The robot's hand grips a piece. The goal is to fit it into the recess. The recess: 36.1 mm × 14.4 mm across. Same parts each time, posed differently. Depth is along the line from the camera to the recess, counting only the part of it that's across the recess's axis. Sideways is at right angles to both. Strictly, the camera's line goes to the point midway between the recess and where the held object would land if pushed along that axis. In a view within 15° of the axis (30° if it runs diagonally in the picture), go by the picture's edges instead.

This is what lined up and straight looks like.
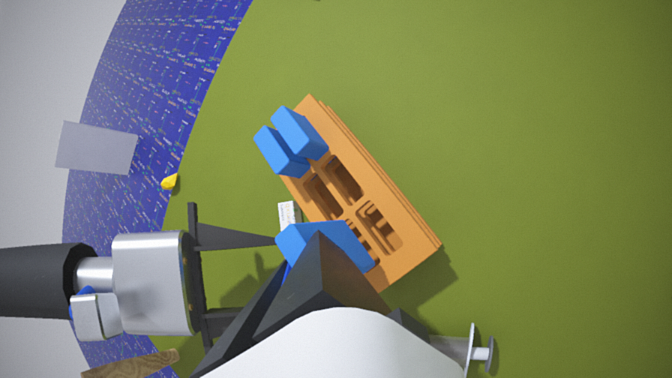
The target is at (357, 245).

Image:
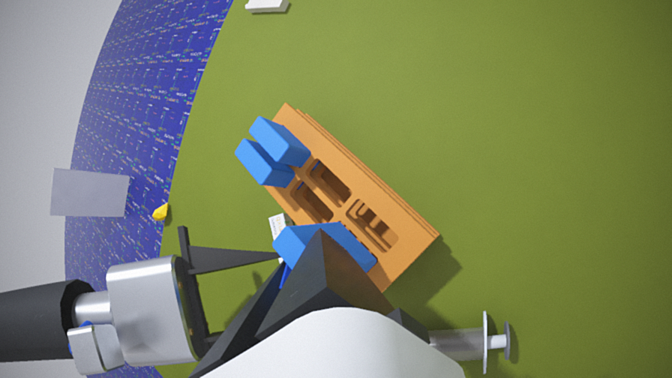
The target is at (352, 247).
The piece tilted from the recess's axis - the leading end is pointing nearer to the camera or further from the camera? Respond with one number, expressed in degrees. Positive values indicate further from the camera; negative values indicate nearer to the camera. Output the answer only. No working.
0

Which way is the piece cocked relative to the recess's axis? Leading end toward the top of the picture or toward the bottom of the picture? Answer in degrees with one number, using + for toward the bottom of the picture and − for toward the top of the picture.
0

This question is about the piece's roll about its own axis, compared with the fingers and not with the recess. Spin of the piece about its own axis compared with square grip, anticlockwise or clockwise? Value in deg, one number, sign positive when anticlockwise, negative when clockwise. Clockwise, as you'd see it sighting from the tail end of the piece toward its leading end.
8

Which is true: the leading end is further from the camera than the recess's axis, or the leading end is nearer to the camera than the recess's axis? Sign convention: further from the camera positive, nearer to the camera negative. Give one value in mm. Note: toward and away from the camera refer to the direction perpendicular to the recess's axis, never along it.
-0.1

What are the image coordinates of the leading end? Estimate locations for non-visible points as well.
(351, 247)

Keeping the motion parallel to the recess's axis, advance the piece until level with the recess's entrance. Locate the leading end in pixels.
(352, 247)

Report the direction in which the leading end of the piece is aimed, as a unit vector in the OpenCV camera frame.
[0.42, 0.06, 0.90]

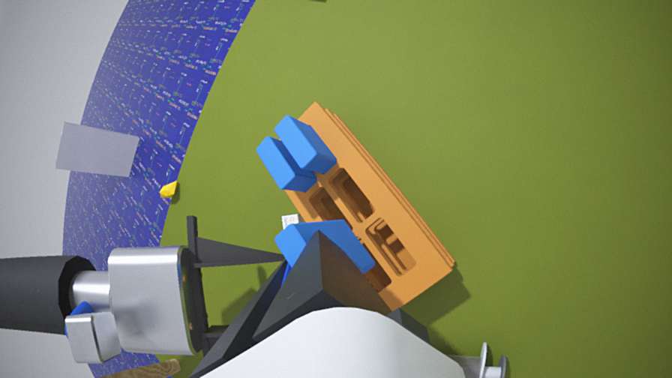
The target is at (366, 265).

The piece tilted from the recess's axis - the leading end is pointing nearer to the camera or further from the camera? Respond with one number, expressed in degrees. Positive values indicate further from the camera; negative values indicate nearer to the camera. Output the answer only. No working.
0

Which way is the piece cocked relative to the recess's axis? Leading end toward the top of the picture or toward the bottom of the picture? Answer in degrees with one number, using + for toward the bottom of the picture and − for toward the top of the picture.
0

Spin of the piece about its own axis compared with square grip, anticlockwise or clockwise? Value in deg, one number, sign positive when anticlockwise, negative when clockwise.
0

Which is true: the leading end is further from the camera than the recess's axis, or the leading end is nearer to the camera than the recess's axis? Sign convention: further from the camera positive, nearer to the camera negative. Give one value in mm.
4.7

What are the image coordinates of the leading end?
(351, 247)

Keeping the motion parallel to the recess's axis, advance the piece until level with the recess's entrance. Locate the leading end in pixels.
(352, 247)

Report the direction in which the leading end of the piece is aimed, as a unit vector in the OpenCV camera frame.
[0.42, 0.06, 0.90]
